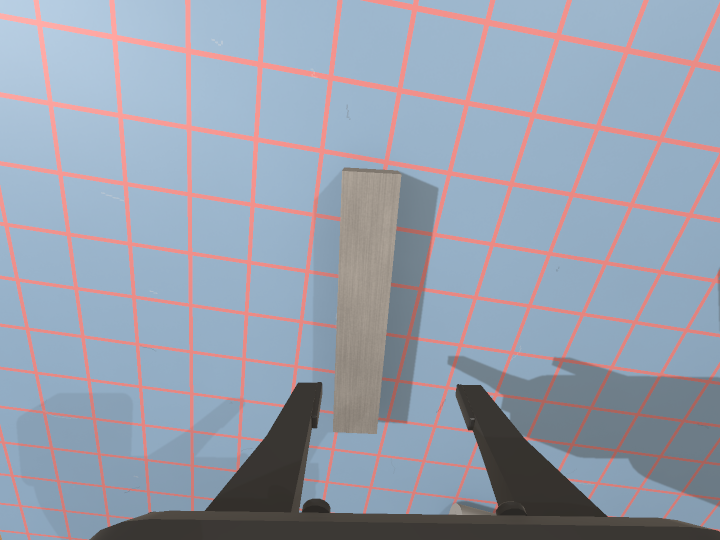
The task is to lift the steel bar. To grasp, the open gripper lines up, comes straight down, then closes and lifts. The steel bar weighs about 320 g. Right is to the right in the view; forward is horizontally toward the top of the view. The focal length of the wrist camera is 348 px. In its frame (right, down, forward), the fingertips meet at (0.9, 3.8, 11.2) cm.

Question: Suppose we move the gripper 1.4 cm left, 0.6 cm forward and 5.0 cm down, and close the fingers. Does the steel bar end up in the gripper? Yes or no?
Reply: Yes
